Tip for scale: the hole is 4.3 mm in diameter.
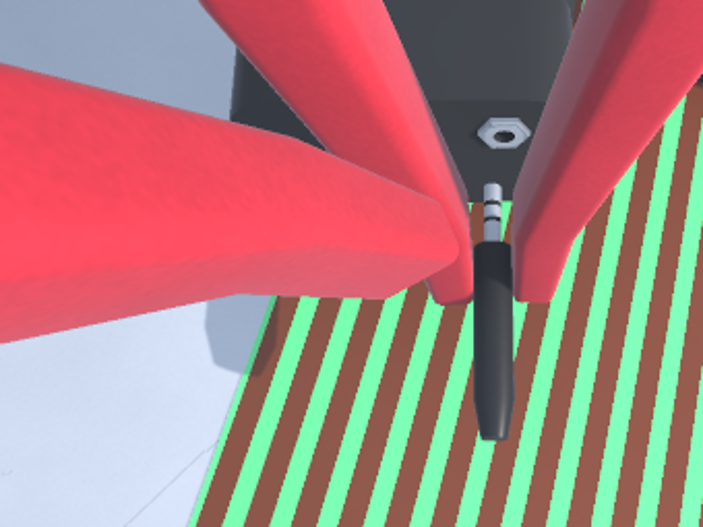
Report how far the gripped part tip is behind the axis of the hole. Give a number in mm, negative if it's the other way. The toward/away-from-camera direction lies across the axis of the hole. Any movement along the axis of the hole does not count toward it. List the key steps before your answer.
Tip at [492, 185], hole at [504, 136]
Gap along the axis ≈ 6.3 mm
Pushed straight in, it lands at [491, 158]
Its miss has a component of 21.1 px away from the viewer
Scale that way ≈ 2.76 px/mm
Offset = 21.1 / 2.76 = 7.6 mm
Answer: 7.6
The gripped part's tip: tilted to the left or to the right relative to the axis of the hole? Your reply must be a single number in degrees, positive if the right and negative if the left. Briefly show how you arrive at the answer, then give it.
Tip at [492, 185]
50 mm back along its center line: [494, 430]
If it were straight, that would be at [500, 429]
The difference has a component of 5.8 px to the left
At about 5.54 px/mm, that's 5.8 / 5.54 = 1.0 mm
Its tail end leans asin(1.0 / 50) = 1° that way, so its tip points to the right
Answer: 1
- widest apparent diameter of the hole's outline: 22 px
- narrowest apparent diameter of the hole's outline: 12 px
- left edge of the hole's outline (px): [493, 136]
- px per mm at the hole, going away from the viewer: 2.9
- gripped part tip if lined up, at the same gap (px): [505, 165]
